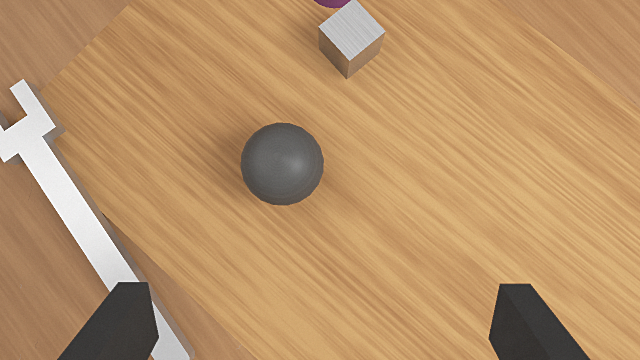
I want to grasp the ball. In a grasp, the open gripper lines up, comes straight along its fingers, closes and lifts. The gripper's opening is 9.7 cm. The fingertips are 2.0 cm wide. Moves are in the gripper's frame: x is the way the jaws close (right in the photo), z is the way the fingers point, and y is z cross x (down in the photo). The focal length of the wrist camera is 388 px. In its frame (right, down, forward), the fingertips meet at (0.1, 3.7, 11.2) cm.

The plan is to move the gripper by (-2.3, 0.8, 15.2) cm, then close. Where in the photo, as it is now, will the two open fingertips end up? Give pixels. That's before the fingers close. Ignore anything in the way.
(216, 159) and (362, 159)

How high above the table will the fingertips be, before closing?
1.9 cm

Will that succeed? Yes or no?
Yes

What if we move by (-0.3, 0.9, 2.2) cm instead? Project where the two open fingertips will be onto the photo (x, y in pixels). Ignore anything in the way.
(176, 284) and (453, 285)

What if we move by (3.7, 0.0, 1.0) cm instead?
(287, 284) and (597, 285)
